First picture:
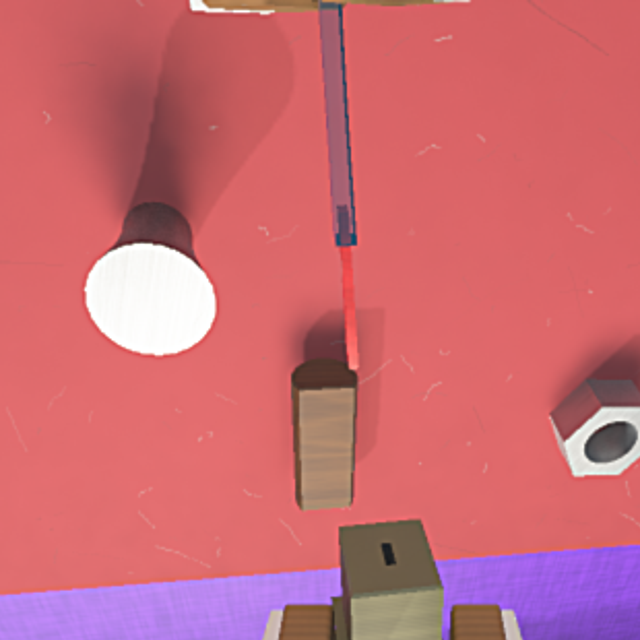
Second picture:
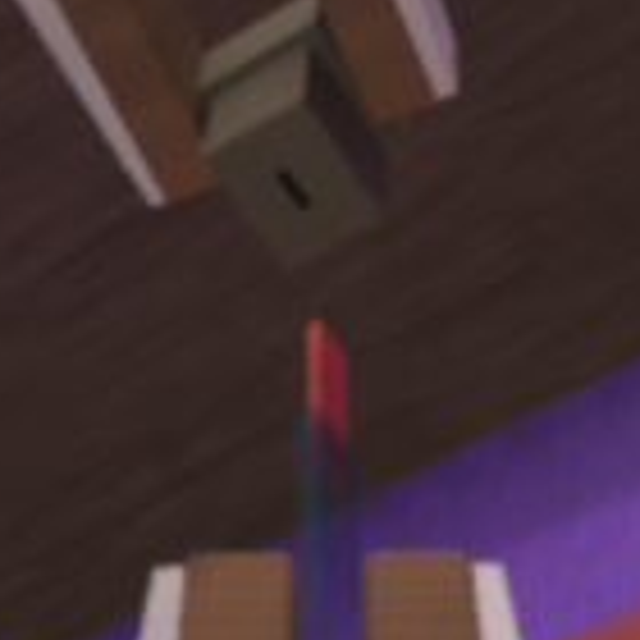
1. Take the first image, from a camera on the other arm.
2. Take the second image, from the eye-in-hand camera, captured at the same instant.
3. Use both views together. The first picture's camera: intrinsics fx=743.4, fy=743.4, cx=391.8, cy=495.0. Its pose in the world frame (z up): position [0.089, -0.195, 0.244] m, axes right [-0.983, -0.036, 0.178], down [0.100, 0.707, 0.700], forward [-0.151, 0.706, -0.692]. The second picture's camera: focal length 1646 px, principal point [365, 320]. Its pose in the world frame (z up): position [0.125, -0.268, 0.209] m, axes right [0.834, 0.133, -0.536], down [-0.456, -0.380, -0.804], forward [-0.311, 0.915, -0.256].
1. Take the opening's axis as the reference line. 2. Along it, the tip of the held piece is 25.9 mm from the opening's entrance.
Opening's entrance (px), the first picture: [388, 553]
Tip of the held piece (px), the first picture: [352, 361]
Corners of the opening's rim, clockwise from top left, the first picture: [380, 543], [390, 542], [396, 564], [385, 565]
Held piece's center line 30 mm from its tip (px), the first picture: [332, 49]
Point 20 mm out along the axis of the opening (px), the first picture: [388, 416]
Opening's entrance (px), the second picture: [293, 189]
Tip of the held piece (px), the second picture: [327, 339]
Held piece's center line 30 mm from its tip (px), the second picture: [329, 595]
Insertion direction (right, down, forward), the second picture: [0.03, -0.53, 0.85]
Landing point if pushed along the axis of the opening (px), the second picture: [340, 192]
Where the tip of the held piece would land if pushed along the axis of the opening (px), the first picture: [358, 544]

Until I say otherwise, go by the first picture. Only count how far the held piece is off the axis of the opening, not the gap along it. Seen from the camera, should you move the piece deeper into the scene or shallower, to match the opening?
Shallower

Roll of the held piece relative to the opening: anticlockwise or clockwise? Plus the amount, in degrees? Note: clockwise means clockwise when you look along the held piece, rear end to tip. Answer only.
Clockwise, 2.7°

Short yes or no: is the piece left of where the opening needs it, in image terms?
Yes

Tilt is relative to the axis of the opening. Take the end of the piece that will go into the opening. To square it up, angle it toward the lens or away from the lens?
Away from the lens

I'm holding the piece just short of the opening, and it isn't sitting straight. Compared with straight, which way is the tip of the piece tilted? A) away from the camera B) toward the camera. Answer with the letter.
B
